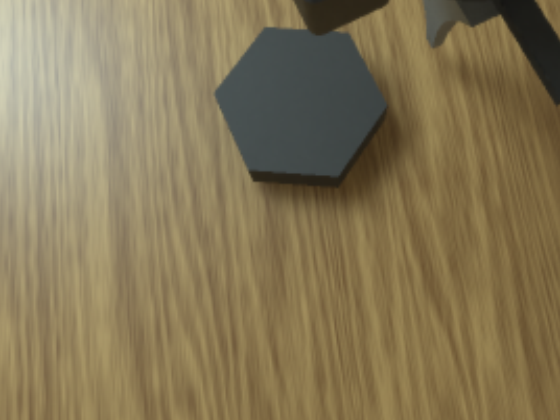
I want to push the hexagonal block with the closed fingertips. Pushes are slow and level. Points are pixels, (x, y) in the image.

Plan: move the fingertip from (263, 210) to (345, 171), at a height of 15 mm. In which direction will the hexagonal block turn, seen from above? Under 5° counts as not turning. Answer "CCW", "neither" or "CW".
CCW
